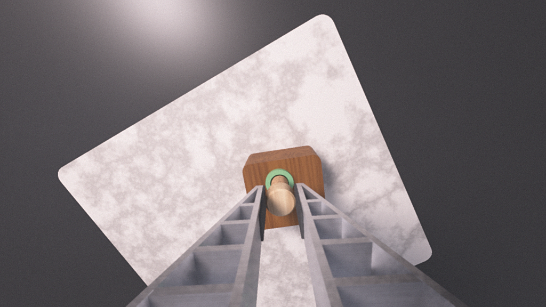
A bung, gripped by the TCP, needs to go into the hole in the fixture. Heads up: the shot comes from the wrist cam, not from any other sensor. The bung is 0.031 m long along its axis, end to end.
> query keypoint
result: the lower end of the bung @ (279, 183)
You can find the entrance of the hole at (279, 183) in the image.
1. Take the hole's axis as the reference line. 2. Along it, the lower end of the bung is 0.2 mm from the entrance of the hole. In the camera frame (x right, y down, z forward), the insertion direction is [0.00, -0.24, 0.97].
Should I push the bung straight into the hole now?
Yes. It's lined up and straight, so guide it straight in.

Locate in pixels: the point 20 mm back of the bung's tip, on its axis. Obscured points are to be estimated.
(280, 195)

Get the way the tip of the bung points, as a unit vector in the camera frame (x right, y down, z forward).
[0.00, -0.24, 0.97]

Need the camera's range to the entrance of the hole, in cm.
15.7 cm

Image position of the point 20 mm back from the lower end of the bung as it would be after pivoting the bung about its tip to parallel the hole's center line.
(280, 195)

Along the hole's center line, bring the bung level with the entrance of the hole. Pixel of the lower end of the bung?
(279, 183)
